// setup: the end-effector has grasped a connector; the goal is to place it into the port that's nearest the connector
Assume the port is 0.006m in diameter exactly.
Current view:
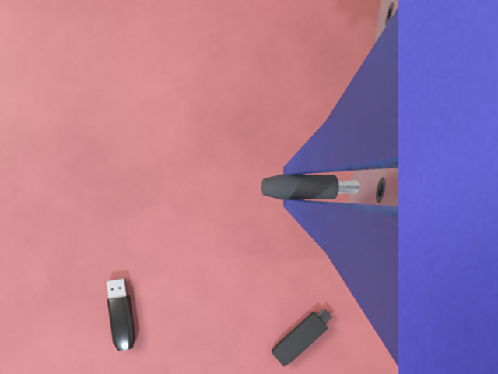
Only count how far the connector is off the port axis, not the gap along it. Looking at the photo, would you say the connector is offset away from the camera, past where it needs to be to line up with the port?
Yes

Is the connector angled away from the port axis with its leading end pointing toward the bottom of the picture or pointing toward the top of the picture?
Up

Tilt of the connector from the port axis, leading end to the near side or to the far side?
Far side

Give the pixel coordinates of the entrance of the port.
[380, 190]

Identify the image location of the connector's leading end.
[357, 186]

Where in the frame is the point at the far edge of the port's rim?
[378, 189]

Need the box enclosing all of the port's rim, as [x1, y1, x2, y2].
[377, 182, 383, 197]

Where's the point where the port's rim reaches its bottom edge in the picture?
[379, 197]

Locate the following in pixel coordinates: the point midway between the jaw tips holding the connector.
[288, 186]

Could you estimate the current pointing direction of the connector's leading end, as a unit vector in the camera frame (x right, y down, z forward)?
[0.97, 0.00, 0.24]

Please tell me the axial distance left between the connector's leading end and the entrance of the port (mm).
8.5 mm

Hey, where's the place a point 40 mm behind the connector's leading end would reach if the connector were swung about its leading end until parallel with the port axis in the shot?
[263, 170]

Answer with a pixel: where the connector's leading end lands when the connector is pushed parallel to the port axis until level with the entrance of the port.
[377, 190]
